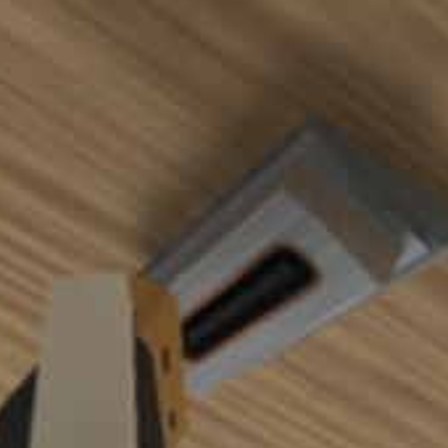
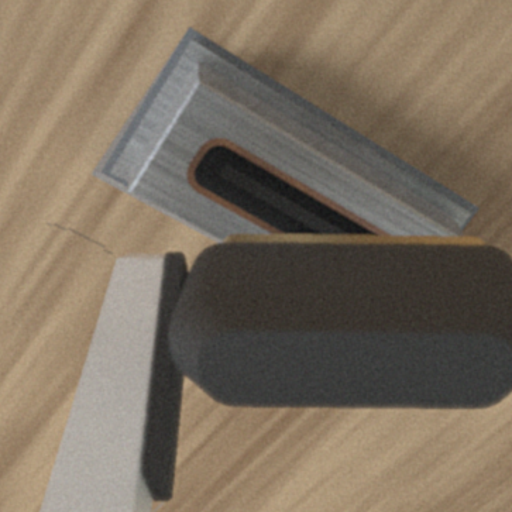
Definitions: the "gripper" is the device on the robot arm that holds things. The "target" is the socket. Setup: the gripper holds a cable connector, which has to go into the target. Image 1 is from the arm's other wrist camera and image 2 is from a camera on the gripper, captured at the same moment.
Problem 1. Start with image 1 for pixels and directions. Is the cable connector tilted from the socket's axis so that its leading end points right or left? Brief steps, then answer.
Leading end at (165, 361)
10 mm back along its center line: (121, 415)
If it were straight, that would be at (126, 412)
The difference has a component of 3.2 px left
At about 7.83 px/mm, that's 3.2 / 7.83 = 0.4 mm
Its rear end leans asin(0.4 / 10) = 2° that way, so its leading end points right
Final answer: right
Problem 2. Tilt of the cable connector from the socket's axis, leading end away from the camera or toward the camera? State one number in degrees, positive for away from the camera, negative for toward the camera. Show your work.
Leading end at (165, 361)
10 mm back along its center line: (121, 415)
If it were straight, that would be at (126, 412)
The difference has a component of 6.7 px away from the camera
At about 4.08 px/mm, that's 6.7 / 4.08 = 1.6 mm
Its rear end leans asin(1.6 / 10) = 9° that way, so its leading end points toward the camera
Final answer: -9
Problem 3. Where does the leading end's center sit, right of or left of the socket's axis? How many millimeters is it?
left, 3.5 mm
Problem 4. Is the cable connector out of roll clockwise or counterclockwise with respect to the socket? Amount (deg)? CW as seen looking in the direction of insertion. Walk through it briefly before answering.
Across its leading end, its midline runs from (145, 350) to (185, 371)
Matched to the socket, that would run from (147, 344) to (182, 377)
So it's rolled about 34° counterclockwise
Final answer: counterclockwise, 34 degrees
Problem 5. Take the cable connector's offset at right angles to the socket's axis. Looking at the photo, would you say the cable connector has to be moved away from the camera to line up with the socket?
Yes
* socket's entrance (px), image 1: (233, 310)
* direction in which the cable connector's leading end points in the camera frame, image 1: [0.58, -0.73, 0.36]
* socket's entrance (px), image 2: (304, 218)
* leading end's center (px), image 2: (354, 258)
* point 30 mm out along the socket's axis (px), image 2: (331, 328)
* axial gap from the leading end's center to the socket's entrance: 16.9 mm
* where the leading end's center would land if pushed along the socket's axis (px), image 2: (336, 203)
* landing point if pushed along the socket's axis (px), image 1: (222, 282)
